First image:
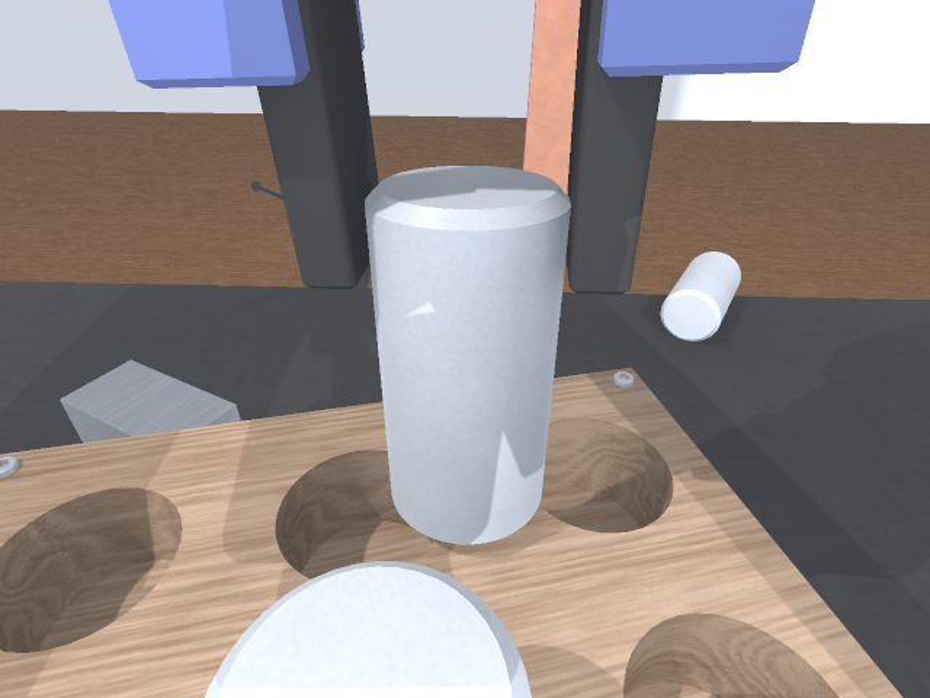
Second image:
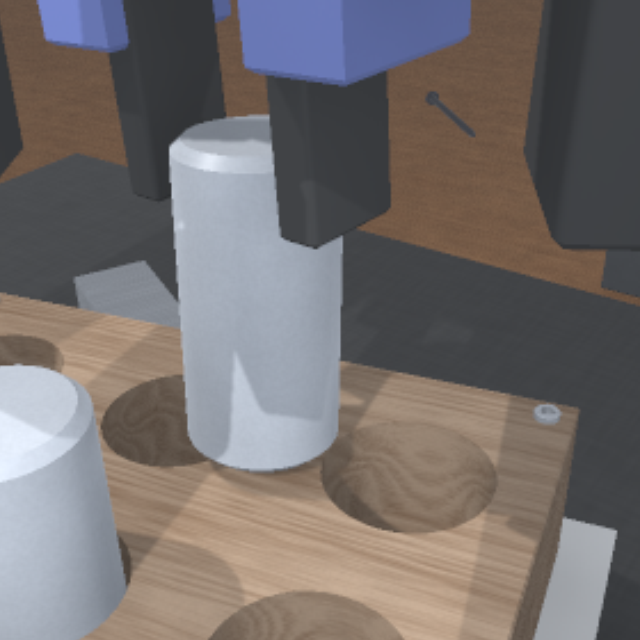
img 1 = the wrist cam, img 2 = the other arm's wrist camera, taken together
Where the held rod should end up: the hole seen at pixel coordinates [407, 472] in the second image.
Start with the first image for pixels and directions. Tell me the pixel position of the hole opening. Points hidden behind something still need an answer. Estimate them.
(594, 468)
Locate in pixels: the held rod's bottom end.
(466, 490)
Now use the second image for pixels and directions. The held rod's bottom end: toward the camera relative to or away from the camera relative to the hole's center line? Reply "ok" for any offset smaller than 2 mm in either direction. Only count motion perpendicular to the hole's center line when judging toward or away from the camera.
away
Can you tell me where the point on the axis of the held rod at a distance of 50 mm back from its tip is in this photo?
(257, 189)
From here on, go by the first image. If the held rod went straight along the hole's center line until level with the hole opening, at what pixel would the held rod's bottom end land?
(466, 500)
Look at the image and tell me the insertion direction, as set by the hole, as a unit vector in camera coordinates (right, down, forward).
[-0.01, 0.82, 0.57]
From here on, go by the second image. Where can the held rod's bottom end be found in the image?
(263, 434)
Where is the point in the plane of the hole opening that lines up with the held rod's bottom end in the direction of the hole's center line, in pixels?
(264, 445)
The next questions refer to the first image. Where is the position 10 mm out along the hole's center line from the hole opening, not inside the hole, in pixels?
(601, 434)
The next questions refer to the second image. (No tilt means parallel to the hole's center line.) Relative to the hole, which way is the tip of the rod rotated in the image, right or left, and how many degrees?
Left, 2 degrees
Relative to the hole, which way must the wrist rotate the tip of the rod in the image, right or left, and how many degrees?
Right, 2 degrees
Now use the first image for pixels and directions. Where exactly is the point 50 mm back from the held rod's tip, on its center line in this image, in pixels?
(467, 248)
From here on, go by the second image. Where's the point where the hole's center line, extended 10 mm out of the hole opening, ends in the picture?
(409, 430)
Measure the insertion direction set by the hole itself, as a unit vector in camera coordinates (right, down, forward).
[0.06, 0.85, 0.52]
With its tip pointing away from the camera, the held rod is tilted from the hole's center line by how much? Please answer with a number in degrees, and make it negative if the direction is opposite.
-4
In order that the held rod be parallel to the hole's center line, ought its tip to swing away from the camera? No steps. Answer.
yes
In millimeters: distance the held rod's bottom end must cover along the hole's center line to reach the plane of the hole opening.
2.9 mm
